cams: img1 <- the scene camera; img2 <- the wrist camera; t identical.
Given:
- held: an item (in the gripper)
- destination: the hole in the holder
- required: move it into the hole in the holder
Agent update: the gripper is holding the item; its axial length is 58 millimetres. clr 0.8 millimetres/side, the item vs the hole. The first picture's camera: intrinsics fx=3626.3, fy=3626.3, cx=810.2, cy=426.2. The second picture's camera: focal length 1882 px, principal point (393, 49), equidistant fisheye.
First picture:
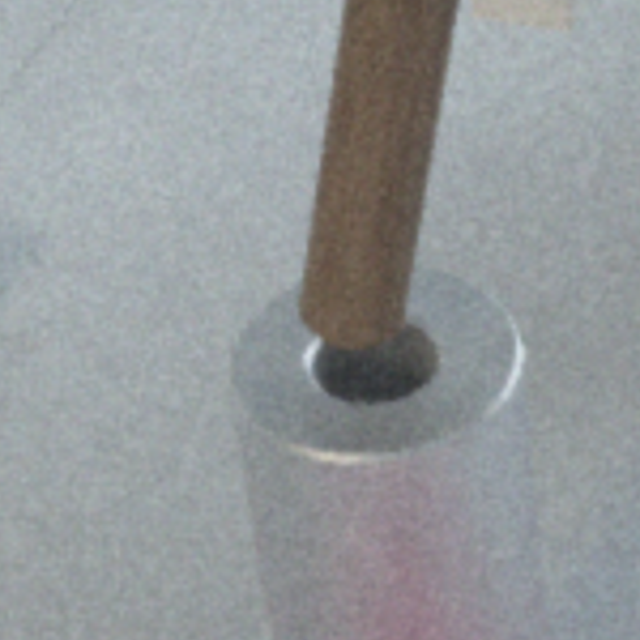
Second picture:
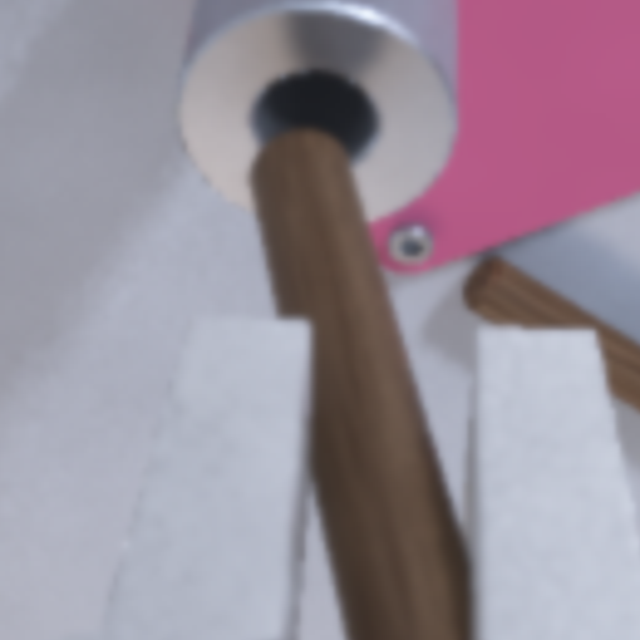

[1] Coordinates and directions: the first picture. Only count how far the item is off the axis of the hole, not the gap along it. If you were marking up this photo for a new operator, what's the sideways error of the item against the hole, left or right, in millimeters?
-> Left, 1 mm
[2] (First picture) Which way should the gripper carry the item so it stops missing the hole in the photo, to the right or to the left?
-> It should carry it to the right.
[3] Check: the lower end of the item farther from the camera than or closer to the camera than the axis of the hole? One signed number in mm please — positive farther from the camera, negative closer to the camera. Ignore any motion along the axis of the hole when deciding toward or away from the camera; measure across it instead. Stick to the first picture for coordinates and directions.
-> -1
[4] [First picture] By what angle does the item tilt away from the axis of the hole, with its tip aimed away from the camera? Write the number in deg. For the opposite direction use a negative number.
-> -2
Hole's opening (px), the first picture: (374, 357)
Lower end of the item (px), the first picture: (349, 324)
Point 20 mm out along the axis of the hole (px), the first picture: (345, 135)
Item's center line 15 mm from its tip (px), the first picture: (377, 149)
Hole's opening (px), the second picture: (315, 123)
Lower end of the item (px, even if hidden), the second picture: (298, 168)
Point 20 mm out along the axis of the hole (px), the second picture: (297, 307)
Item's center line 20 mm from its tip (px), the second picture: (338, 327)
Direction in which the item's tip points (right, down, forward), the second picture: [-0.17, -0.44, 0.88]
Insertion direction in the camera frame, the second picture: [0.02, -0.57, 0.82]
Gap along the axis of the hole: 4 mm
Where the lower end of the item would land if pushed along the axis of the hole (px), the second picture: (302, 135)
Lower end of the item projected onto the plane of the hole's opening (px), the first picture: (355, 365)
